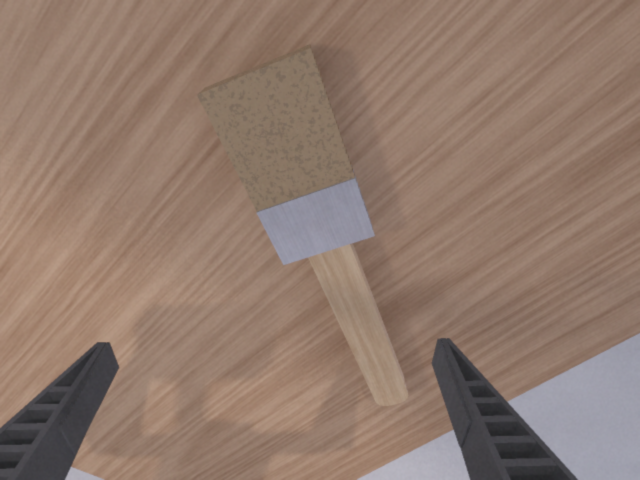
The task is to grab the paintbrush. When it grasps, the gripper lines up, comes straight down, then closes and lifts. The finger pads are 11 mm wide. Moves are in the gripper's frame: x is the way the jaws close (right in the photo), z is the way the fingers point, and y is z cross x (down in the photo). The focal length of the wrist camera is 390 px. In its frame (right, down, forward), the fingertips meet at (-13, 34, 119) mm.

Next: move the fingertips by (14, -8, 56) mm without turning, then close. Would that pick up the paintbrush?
Yes.

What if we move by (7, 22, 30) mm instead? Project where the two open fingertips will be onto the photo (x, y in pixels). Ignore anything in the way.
(179, 333) and (422, 331)

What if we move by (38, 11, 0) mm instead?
(245, 377) and (544, 373)
